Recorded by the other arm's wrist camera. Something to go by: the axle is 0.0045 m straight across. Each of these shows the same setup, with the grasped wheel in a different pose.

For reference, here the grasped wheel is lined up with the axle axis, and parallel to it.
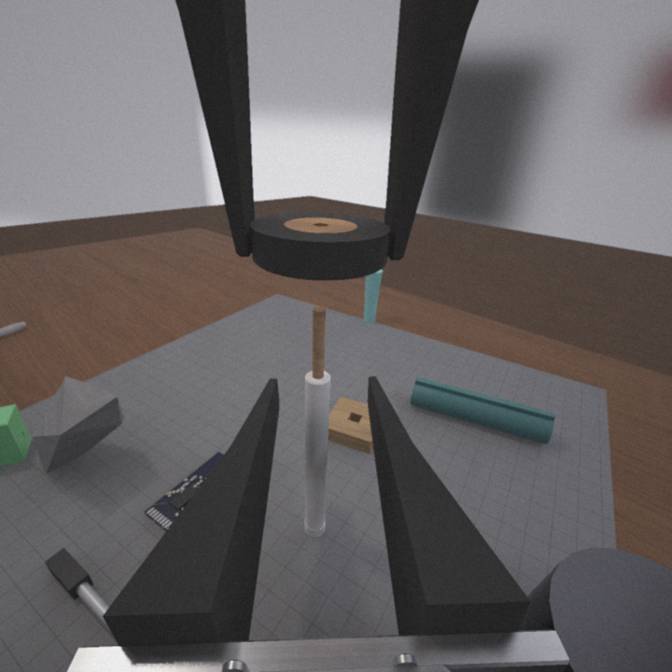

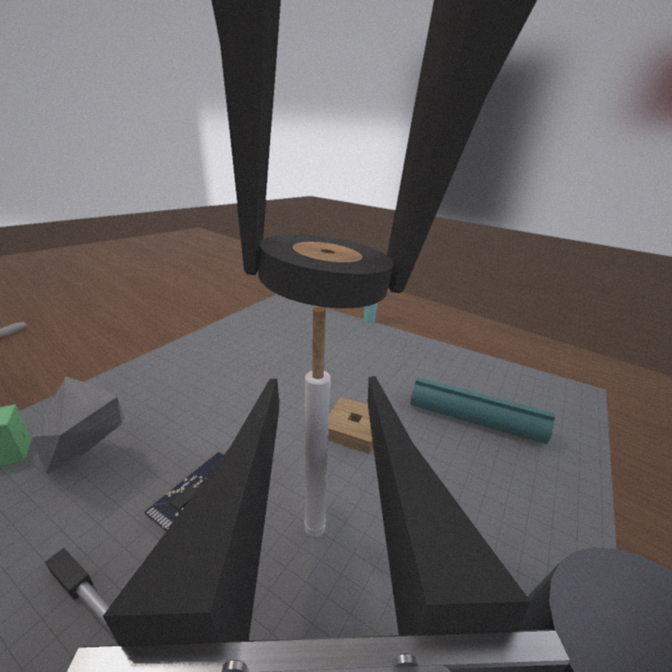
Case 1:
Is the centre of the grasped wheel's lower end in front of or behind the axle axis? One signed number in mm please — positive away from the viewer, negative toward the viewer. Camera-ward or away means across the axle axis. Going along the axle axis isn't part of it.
0.2
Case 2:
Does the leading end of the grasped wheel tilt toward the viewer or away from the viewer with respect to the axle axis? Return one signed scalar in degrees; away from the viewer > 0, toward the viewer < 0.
-1
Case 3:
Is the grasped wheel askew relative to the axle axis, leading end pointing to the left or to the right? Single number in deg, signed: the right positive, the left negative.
-6
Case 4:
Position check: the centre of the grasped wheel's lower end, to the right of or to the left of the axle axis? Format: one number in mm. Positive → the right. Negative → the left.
1.2
